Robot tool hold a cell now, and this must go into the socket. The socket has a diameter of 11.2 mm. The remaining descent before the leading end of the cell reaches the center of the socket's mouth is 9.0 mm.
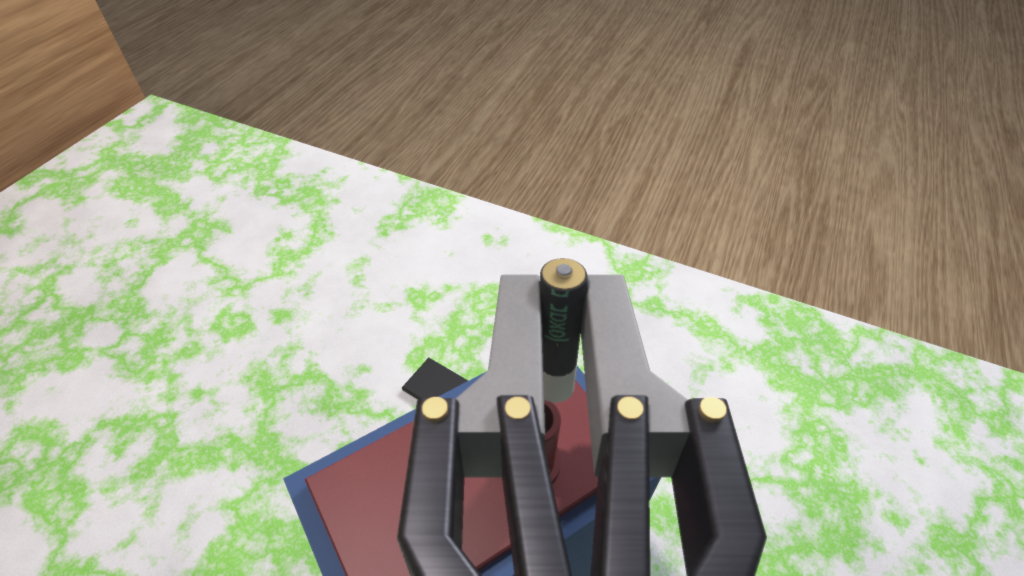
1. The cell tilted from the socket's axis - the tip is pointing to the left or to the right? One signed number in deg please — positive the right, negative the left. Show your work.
Tip at (555, 387)
30 mm back along its center line: (560, 314)
If it were straight, that would be at (563, 321)
The difference has a component of 3.6 px to the left
At about 4.22 px/mm, that's 3.6 / 4.22 = 0.9 mm
Its top leans asin(0.9 / 30) = 2° that way, so its tip points to the right
Answer: 2

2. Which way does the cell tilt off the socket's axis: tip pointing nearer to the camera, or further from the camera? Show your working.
Tip at (555, 387)
30 mm back along its center line: (560, 314)
If it were straight, that would be at (563, 321)
The difference has a component of 6.2 px further from the camera
At about 3.34 px/mm, that's 6.2 / 3.34 = 1.9 mm
Its top leans asin(1.9 / 30) = 4° that way, so its tip points nearer to the camera
Answer: nearer

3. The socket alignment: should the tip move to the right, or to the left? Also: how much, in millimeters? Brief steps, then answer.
Tip at (555, 387), socket at (533, 418)
Gap along the axis ≈ 9.0 mm
Pushed straight in, it lands at (552, 403)
Its miss has a component of 17.4 px to the right
Scale that way ≈ 3.54 px/mm
Offset = 17.4 / 3.54 = 4.9 mm
Answer: left, 4.9 mm

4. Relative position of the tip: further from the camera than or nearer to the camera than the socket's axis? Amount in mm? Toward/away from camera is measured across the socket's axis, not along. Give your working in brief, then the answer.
Tip at (555, 387), socket at (533, 418)
Gap along the axis ≈ 9.0 mm
Pushed straight in, it lands at (552, 403)
Its miss has a component of 17.0 px further from the camera
Scale that way ≈ 3.15 px/mm
Offset = 17.0 / 3.15 = 5.4 mm
Answer: further, 5.4 mm
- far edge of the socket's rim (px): (535, 400)
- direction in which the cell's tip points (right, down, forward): [0.00, 0.69, 0.72]
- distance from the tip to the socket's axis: 7.3 mm
